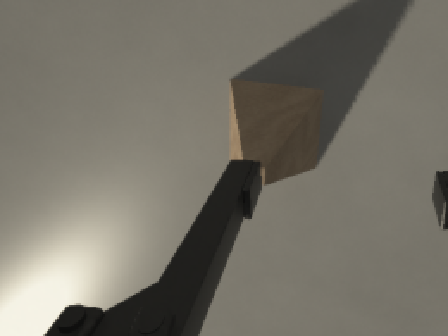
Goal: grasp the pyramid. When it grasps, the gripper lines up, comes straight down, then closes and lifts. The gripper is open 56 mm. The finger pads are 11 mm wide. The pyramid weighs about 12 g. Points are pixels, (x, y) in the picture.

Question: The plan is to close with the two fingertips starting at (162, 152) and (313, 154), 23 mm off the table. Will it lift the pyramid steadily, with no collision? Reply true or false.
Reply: true
